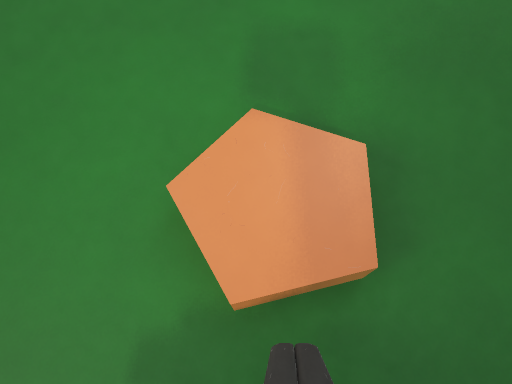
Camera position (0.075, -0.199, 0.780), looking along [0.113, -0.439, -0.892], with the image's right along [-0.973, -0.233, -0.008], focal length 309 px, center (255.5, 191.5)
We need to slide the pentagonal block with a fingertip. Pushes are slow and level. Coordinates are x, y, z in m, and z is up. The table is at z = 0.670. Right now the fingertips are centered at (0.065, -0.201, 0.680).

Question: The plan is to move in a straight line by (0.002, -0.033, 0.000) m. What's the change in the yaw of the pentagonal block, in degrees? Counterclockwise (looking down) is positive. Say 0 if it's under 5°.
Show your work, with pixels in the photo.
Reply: The push goes from (293, 349) to (305, 241).
In the photo, it goes mostly up.
The center of mass is at (276, 203).
The push's line passes right of the center of mass.
Pushing up, right of the center of mass, turns it counterclockwise.
Answer: 7
